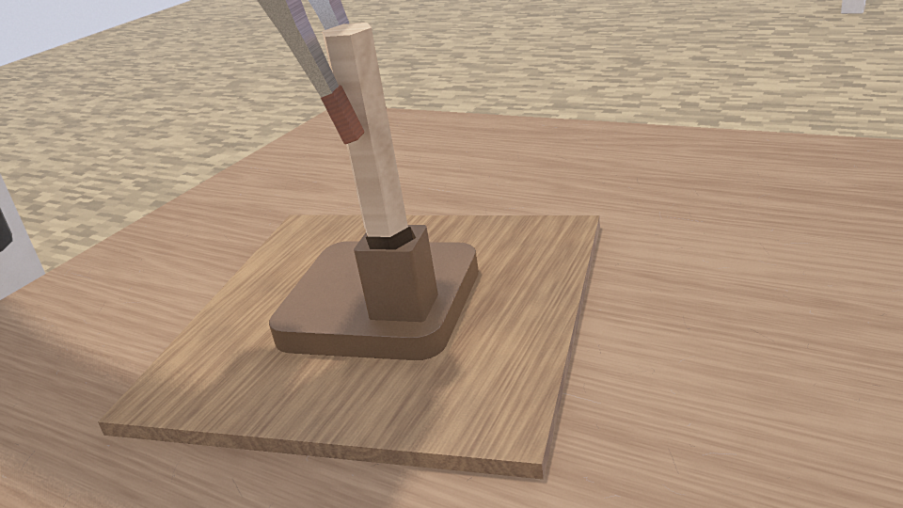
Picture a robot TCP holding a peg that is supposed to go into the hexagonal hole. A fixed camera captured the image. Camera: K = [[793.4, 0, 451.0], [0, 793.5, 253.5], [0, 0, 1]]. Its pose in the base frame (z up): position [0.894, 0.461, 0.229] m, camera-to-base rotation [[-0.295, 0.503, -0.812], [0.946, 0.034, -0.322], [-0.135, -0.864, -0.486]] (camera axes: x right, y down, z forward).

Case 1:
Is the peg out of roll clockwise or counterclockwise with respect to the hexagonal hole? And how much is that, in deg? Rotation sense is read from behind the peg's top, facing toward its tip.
0 degrees

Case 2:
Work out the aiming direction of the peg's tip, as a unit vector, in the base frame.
[0.00, 0.00, -1.00]

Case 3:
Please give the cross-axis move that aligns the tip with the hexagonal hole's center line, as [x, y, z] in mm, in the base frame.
[0.0, 1.3, 0.0]

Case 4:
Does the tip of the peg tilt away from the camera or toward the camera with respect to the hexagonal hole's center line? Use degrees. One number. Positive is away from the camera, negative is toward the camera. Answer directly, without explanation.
0

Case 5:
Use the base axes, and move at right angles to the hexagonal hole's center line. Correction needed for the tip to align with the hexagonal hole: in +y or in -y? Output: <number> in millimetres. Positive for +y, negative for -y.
1.3
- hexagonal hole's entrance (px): [390, 237]
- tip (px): [385, 226]
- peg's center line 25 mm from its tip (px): [376, 177]

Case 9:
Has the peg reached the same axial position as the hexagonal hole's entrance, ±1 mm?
no
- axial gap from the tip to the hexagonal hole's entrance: 5.7 mm
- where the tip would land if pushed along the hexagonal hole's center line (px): [388, 237]
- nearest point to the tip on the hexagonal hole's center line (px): [388, 226]
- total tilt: 0 degrees
